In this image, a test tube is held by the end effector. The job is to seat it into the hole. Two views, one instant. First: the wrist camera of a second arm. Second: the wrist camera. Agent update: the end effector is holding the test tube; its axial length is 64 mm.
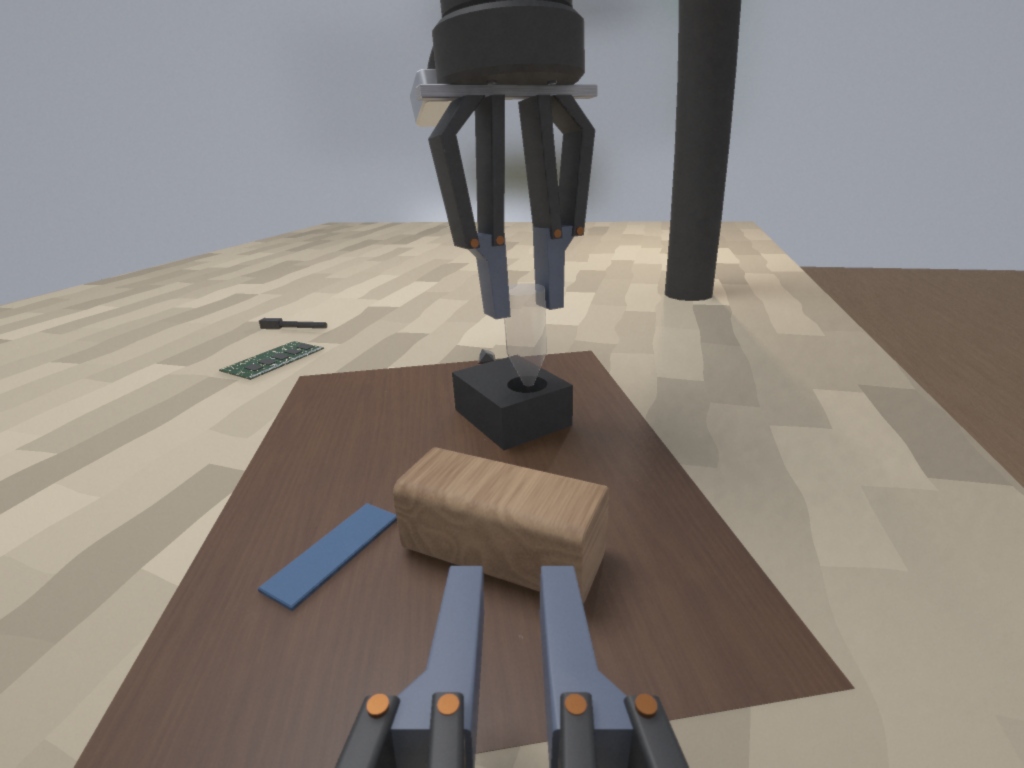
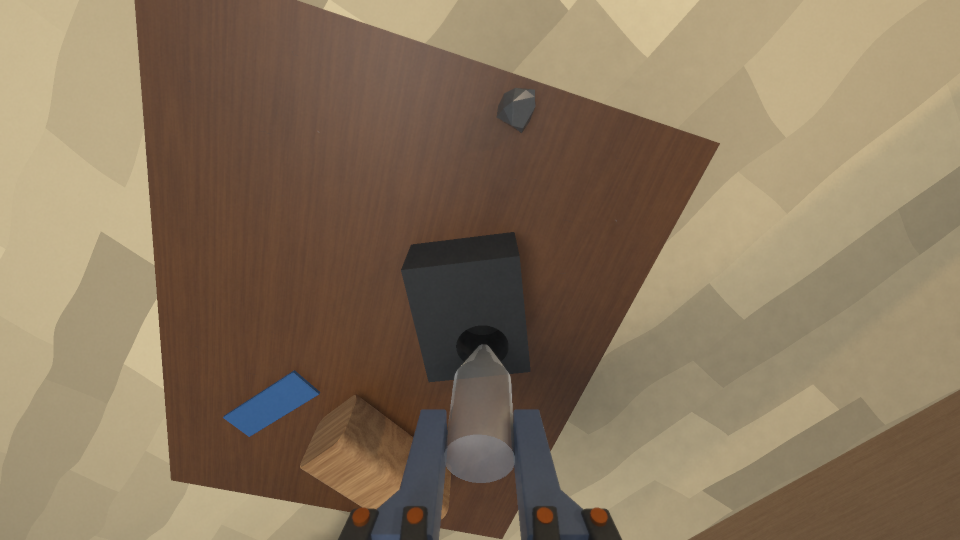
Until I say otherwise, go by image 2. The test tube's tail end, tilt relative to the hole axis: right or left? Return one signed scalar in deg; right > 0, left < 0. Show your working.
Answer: Tip at (483, 349)
50 mm back along its center line: (480, 429)
If it were straight, that would be at (484, 428)
The difference has a component of 4.3 px left
At about 2.53 px/mm, that's 4.3 / 2.53 = 1.7 mm
Its tail end leans asin(1.7 / 50) = 2° that way, so its tip points right
Final answer: -2
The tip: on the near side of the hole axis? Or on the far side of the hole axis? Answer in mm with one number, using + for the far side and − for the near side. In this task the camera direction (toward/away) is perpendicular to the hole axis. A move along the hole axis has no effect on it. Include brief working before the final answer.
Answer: Image 2: tip at (483, 349), hole at (482, 347)
Image 1: tip at (528, 384), hole at (527, 384)
Let g be the gap along the axis, d the offset away from image 2's camera, and s the offset to the right in image 2
s ≈ 0.7 mm
In image 2 it looks 1.1 mm out along the axis: 0.61 g + 0.79 d = 1.1
In image 1 it looks -0.1 mm out along the axis: 0.91 g - 0.38 d + 0.19 s = -0.1
Solving: g = 0.2 mm, d = 1.2 mm
Final answer: 1.2
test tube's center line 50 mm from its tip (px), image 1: (524, 311)
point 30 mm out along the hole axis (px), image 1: (525, 341)
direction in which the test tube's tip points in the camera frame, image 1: [0.07, 0.90, 0.44]
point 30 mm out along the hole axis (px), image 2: (482, 389)
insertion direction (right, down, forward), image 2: [0.00, -0.45, 0.89]
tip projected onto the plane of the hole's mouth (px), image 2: (483, 349)
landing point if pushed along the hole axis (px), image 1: (528, 384)
